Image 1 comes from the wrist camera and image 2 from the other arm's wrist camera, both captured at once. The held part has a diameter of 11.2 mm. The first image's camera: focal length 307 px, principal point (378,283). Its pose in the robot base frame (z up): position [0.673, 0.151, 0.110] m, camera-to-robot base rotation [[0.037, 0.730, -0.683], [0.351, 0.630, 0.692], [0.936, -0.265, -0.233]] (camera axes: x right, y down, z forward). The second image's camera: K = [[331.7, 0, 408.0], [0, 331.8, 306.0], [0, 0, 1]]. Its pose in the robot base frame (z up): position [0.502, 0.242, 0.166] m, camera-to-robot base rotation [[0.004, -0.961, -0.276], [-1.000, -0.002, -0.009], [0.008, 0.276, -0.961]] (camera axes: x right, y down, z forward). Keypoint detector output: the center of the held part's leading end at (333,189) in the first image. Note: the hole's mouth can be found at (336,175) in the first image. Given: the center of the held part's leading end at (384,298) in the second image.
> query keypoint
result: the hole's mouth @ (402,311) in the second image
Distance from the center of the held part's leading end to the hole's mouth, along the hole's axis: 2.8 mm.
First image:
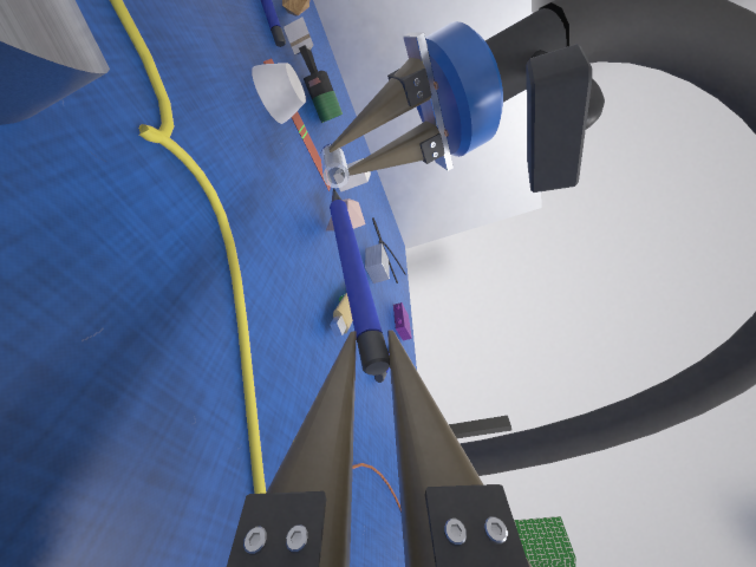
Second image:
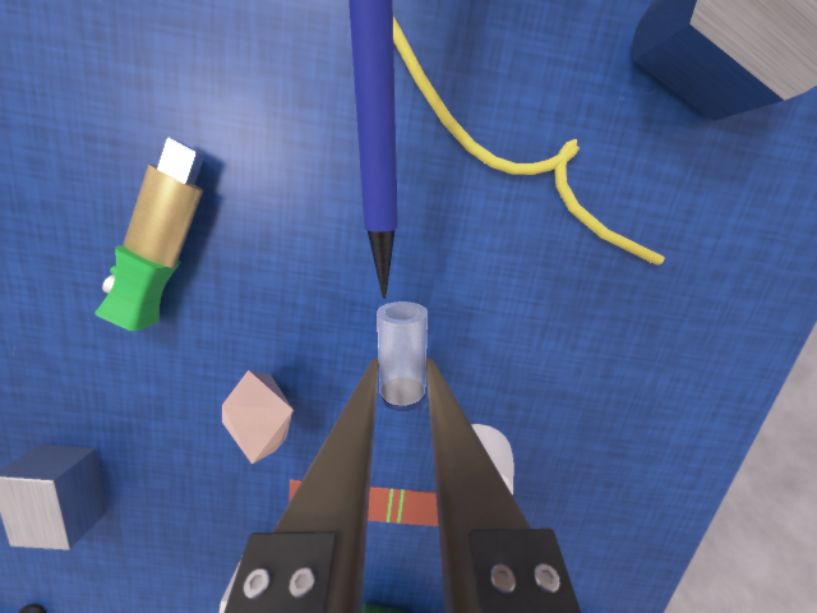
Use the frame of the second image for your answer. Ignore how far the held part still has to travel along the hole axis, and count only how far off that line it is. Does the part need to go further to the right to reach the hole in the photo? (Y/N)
Y

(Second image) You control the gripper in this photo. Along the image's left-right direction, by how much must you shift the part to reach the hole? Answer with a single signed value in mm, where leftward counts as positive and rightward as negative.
-7 mm

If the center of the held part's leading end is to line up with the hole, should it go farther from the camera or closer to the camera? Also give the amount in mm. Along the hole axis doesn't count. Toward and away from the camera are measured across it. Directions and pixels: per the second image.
Closer, 6 mm

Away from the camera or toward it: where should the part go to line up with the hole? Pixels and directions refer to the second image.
Toward it
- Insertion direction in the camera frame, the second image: [-0.01, 0.91, 0.42]
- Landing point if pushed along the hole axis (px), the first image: (333,187)
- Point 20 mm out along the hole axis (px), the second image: (402,258)
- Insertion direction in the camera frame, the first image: [-0.18, -0.68, 0.71]
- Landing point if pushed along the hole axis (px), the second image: (384,305)

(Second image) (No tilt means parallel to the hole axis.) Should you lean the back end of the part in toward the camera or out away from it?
away

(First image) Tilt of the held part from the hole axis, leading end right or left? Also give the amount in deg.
Left, 2°
